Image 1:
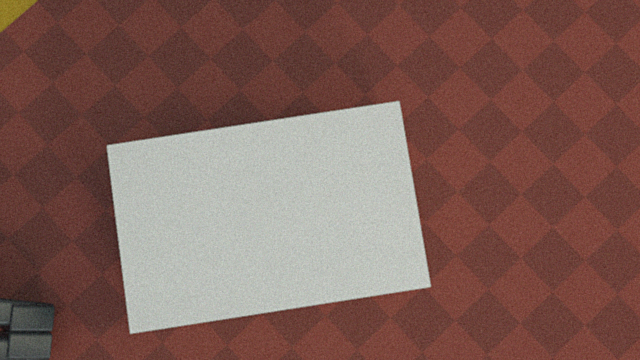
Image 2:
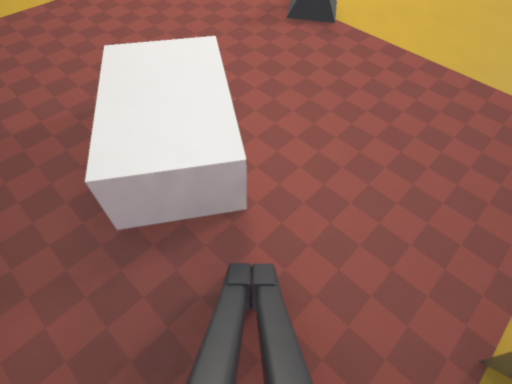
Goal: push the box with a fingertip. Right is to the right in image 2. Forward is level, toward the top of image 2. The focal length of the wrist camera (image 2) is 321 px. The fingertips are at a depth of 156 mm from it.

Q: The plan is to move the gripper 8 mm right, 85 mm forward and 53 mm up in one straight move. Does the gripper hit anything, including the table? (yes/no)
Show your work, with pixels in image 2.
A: Path of the gripper's tip: [251, 275] to [268, 76]
Height above the table: 6 mm to 59 mm
After 46 mm, a finger hits the box at [239, 169].
Answer: yes
